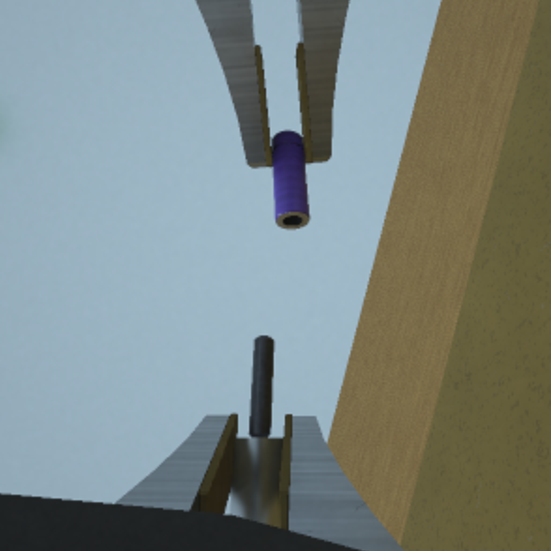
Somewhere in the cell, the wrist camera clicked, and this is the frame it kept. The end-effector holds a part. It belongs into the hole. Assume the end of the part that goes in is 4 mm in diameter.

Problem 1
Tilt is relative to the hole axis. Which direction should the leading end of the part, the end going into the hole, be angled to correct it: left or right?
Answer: left

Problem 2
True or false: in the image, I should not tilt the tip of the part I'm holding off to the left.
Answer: False

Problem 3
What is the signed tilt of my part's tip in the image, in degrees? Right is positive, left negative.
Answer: 4.3°

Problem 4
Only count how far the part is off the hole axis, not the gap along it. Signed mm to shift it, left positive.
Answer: -7.0 mm

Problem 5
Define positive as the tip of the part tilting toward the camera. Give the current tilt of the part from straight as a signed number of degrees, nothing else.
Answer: 3.2

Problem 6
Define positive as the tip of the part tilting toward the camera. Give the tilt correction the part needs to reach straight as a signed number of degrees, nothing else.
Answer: -3.2
